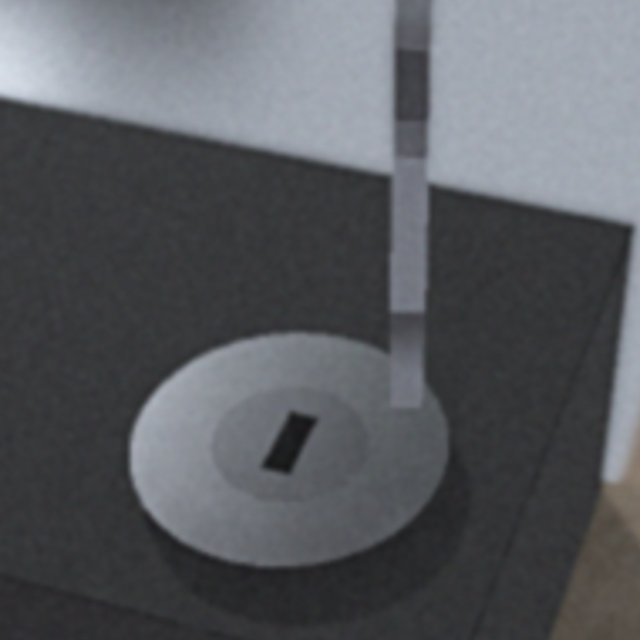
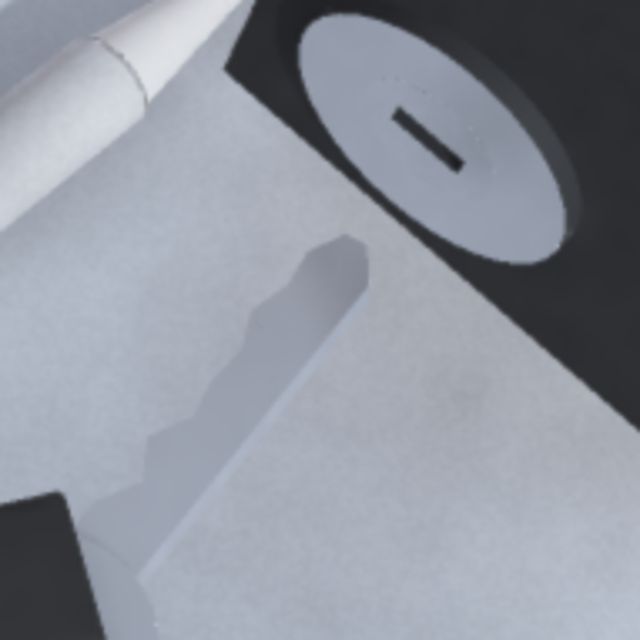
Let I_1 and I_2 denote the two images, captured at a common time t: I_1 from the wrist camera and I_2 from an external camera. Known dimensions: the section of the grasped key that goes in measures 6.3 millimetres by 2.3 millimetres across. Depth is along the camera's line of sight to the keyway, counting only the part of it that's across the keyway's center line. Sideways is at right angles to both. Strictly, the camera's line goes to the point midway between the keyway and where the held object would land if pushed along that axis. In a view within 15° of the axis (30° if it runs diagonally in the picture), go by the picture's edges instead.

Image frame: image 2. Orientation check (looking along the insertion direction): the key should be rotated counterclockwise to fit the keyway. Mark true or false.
False

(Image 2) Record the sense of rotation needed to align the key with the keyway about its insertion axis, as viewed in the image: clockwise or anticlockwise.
clockwise

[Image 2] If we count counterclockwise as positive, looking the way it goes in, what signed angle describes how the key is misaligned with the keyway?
19°

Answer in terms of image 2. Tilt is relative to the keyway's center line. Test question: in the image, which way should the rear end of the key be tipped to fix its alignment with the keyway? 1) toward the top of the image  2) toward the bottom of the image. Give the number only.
1

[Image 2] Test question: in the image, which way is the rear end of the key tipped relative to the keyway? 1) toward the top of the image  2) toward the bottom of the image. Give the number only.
2

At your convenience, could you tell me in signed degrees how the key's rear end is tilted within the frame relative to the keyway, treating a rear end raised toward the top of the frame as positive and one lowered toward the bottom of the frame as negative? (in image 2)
-6°

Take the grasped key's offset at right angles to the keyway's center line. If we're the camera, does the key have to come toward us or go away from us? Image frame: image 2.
toward us

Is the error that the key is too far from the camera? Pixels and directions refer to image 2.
Yes

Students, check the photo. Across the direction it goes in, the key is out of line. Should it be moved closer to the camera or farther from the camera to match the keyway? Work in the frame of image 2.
Closer

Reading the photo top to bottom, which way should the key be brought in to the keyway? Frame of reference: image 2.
Toward the top
